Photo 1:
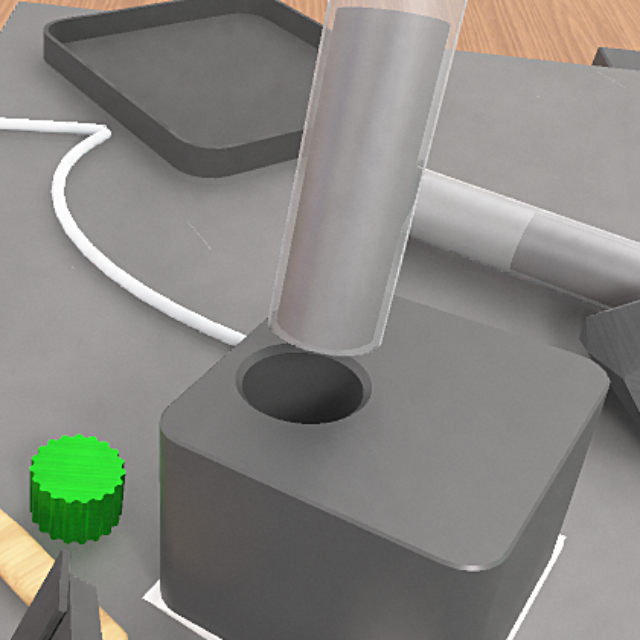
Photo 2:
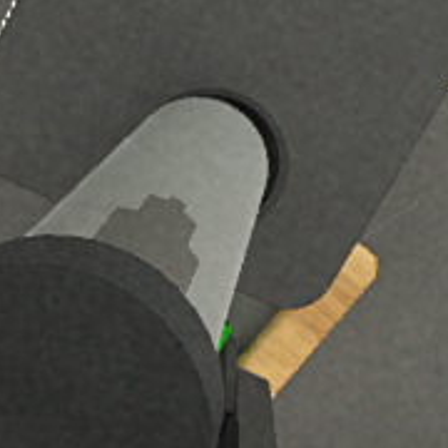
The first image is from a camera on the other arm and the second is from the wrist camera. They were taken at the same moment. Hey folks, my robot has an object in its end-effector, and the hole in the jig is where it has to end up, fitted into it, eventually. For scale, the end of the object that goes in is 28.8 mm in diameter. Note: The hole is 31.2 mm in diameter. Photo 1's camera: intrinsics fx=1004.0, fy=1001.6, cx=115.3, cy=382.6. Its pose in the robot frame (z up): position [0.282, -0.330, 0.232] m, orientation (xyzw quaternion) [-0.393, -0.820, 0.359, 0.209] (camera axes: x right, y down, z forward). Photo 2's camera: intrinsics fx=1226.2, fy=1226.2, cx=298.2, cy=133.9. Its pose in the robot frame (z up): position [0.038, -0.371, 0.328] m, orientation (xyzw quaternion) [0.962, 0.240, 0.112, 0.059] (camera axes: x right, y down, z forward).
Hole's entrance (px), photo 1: (302, 381)
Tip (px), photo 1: (323, 333)
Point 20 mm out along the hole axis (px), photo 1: (309, 316)
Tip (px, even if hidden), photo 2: (198, 165)
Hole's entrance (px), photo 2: (209, 165)
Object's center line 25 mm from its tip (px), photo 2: (183, 190)
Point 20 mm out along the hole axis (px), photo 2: (216, 194)
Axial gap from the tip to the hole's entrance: 13 mm
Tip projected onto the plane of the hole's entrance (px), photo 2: (195, 148)
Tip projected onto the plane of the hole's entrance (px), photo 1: (318, 375)

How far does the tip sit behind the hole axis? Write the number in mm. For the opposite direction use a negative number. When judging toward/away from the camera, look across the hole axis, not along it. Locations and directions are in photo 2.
-5

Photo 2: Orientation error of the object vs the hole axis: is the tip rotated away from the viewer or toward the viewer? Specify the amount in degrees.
8° away

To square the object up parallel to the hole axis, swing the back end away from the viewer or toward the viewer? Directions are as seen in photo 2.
Away

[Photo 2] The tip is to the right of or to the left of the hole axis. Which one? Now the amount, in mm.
2 mm left

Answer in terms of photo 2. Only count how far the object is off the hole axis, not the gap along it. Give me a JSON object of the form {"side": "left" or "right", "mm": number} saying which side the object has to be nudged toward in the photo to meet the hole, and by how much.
{"side": "right", "mm": 2}

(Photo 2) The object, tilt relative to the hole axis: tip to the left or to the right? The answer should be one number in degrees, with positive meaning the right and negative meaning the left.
8

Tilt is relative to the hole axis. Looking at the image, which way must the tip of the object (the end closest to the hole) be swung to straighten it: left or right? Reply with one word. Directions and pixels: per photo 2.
left

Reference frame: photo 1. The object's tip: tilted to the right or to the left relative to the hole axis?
Left

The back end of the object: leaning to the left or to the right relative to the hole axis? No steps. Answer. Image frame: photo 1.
Right
